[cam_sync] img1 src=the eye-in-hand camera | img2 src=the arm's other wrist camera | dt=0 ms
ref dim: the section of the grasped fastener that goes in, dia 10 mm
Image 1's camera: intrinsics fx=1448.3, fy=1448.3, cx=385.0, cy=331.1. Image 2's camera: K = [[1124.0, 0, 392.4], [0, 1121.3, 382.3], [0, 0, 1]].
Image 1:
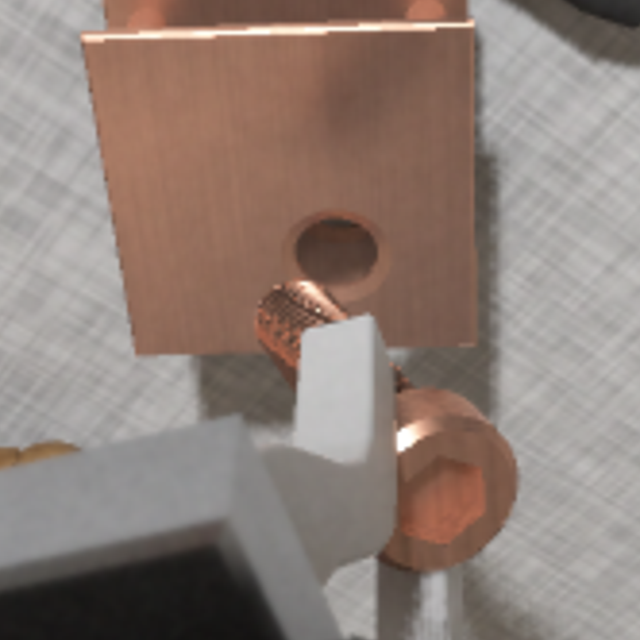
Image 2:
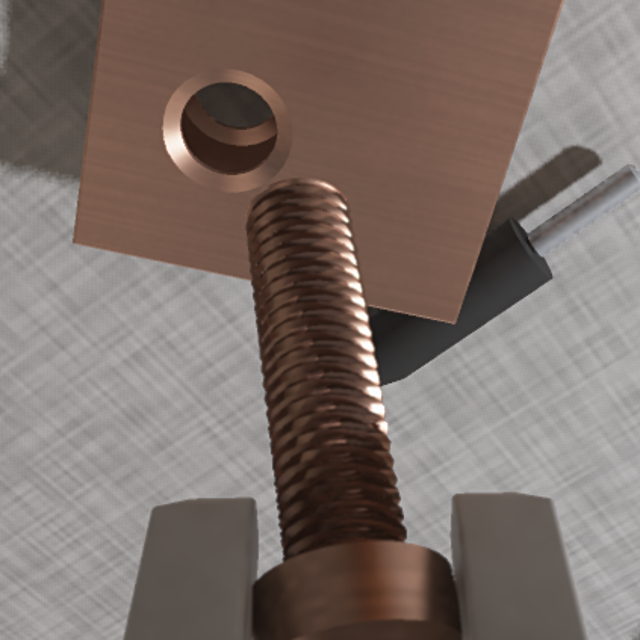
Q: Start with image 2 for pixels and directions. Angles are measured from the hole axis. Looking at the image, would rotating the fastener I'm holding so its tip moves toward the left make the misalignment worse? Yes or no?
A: Yes
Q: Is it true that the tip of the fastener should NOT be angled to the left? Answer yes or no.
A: yes
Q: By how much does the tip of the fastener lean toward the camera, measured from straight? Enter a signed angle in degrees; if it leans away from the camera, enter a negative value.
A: 21°
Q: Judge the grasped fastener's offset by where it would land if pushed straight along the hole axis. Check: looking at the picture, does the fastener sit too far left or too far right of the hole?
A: Too far right
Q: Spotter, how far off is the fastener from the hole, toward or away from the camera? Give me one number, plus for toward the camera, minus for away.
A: +3.1 mm
